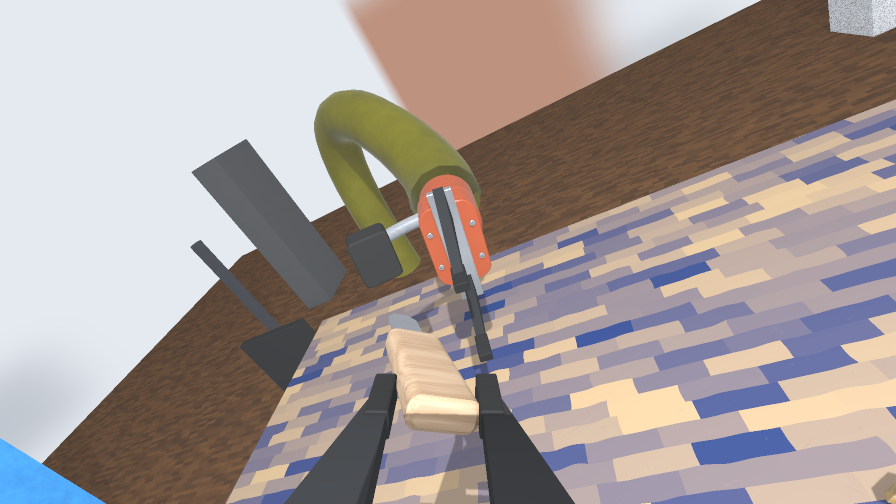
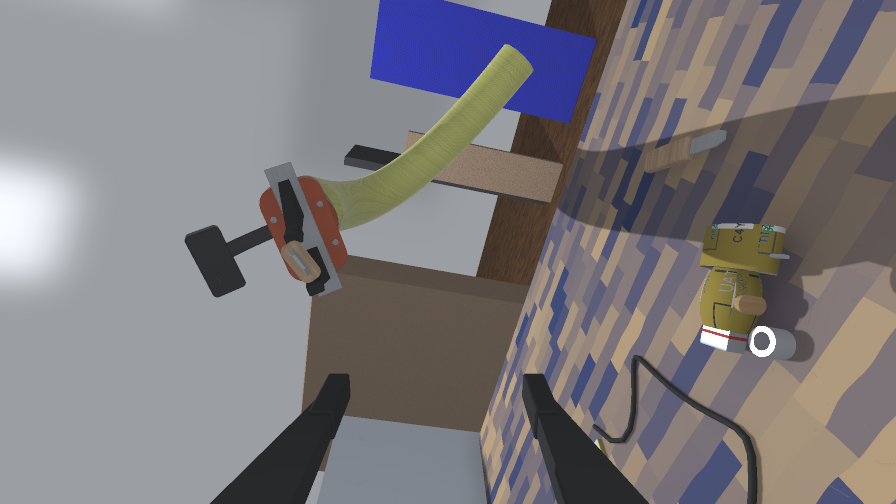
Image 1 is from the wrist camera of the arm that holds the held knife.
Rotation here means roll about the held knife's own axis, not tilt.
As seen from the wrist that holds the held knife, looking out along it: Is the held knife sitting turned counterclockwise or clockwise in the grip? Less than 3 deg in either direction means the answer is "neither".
clockwise
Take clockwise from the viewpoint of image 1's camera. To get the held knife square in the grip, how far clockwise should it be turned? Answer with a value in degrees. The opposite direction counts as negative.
-14.3
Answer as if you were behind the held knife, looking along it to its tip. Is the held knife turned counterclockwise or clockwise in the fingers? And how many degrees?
clockwise, 14.3 deg
